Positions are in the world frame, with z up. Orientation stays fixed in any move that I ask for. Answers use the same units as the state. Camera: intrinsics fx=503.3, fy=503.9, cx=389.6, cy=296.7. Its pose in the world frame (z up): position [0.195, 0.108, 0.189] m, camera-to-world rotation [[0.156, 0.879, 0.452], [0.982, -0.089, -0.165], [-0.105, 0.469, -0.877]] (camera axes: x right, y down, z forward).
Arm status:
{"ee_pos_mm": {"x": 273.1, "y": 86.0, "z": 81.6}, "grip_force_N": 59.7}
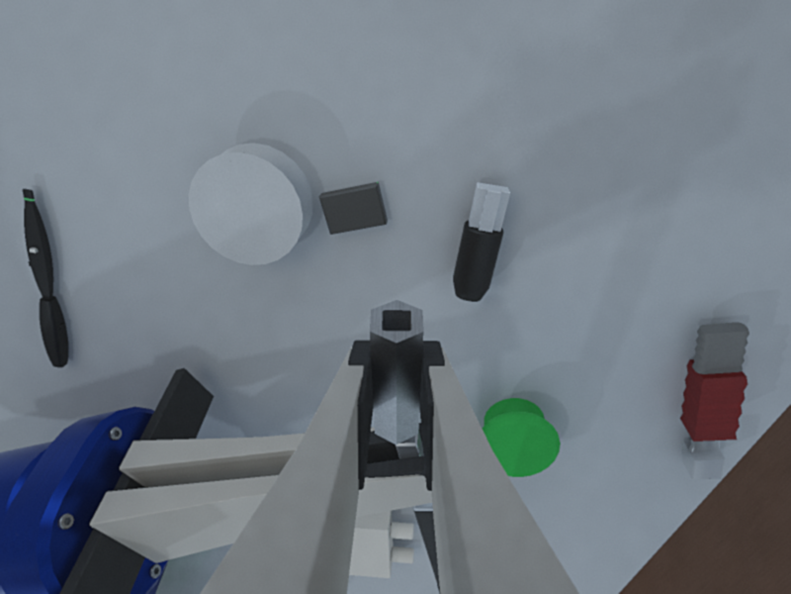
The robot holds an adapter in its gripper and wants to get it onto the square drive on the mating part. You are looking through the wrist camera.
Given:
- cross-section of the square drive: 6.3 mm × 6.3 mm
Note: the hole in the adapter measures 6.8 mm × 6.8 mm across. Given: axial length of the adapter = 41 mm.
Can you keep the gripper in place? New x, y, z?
{"x": 273.1, "y": 86.0, "z": 81.6}
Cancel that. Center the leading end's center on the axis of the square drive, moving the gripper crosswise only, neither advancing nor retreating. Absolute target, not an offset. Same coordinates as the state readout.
{"x": 273.1, "y": 87.9, "z": 81.6}
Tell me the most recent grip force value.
59.7 N
